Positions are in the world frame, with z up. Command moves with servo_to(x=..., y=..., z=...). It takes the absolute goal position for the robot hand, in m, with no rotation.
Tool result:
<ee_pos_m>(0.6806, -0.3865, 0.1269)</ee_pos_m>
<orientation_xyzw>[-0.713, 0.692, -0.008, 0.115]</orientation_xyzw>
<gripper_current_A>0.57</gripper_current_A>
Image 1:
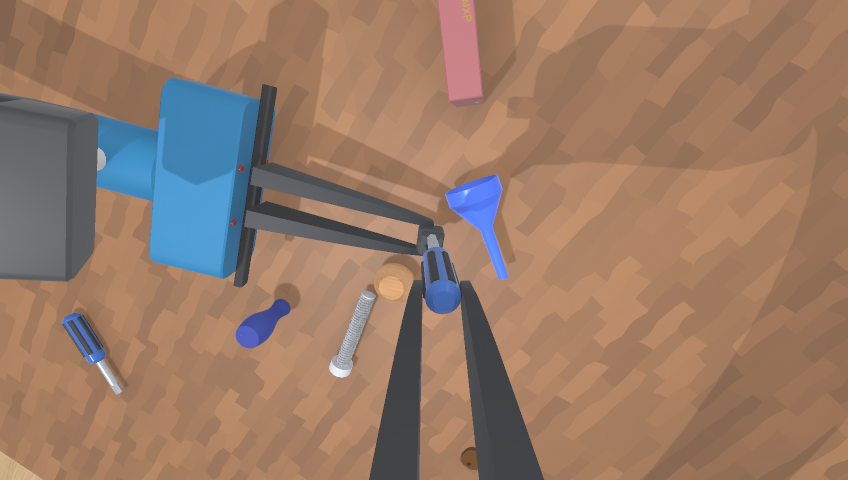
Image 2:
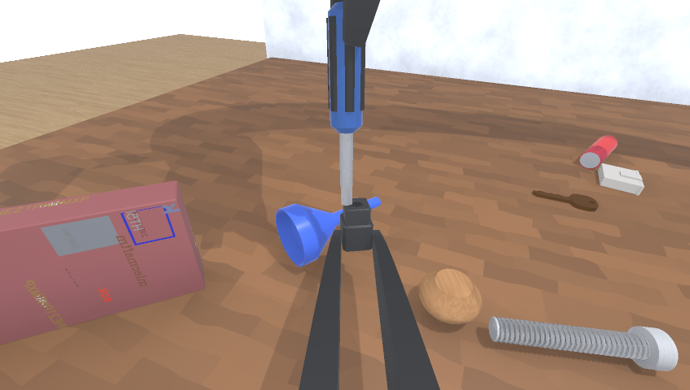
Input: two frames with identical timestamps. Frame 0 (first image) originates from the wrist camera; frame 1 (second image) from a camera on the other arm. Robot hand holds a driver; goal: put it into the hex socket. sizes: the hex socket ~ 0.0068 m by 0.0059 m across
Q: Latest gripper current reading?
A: 0.57 A
